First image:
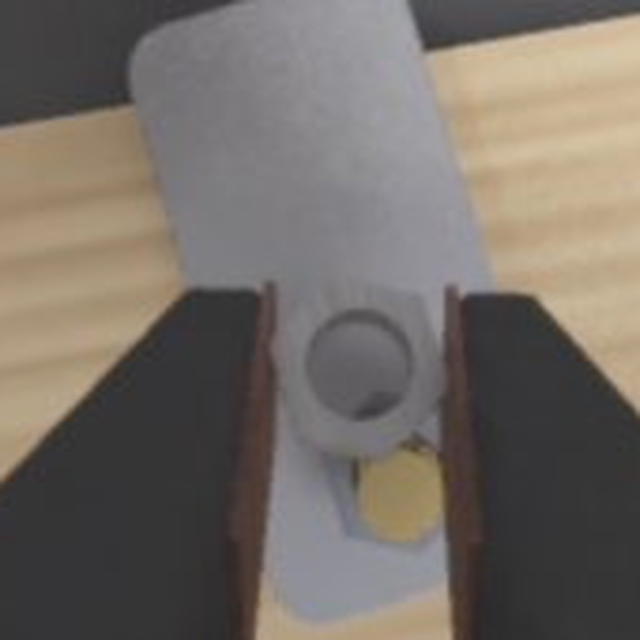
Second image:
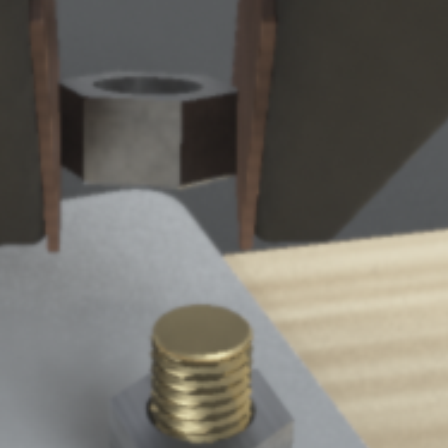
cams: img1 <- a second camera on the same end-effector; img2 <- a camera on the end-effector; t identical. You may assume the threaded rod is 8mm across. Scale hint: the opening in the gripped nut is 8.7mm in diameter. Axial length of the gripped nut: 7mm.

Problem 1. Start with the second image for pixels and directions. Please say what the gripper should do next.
Swing the gripped nut's rear end 16° closer to the camera, pivoting on its leading end. Shift the gripped nut 4.4 mm right and 11.0 mm closer to the camera. Then guide it straight on.
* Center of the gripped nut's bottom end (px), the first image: (357, 376)
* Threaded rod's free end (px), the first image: (400, 494)
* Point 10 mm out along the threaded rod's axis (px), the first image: (403, 522)
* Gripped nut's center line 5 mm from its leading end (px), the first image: (359, 367)
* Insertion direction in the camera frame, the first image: [-0.01, 0.15, 0.99]
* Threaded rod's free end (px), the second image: (201, 329)
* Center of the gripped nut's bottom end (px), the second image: (146, 170)
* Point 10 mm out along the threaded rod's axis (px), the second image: (203, 214)
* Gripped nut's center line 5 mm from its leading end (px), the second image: (147, 108)
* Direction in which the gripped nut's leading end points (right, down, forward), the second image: [-0.02, 0.96, 0.29]
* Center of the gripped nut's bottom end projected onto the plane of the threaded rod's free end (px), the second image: (146, 256)
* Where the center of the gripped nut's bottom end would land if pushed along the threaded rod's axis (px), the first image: (357, 364)
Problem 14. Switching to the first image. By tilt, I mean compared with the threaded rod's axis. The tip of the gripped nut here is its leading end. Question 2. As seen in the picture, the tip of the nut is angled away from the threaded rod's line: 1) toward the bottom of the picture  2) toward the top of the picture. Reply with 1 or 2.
1
